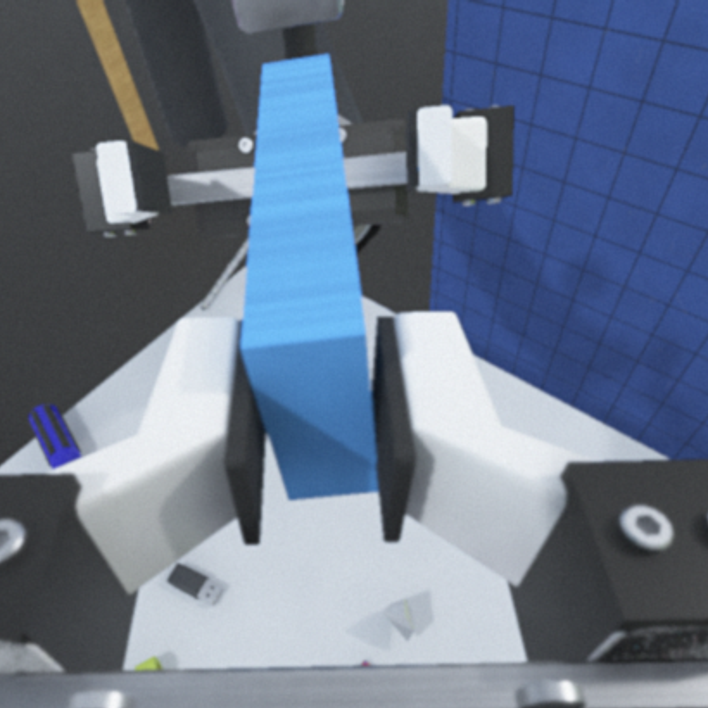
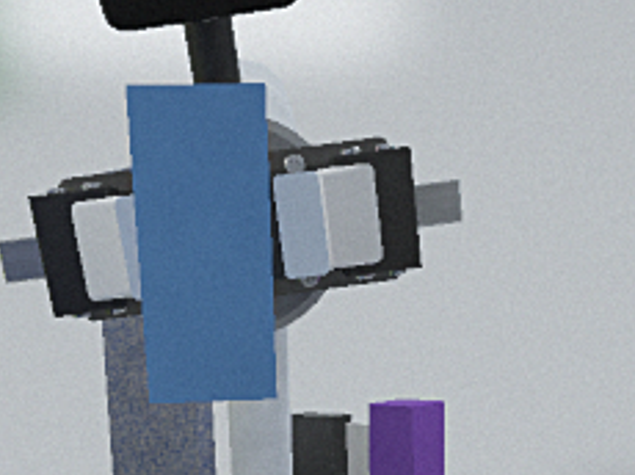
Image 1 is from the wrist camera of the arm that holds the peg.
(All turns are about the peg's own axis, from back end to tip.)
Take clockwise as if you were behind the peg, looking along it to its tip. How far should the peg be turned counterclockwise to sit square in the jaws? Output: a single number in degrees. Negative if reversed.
-6
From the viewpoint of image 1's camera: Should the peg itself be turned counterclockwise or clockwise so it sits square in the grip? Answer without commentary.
clockwise
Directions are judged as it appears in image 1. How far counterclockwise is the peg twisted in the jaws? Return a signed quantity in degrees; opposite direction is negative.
+6
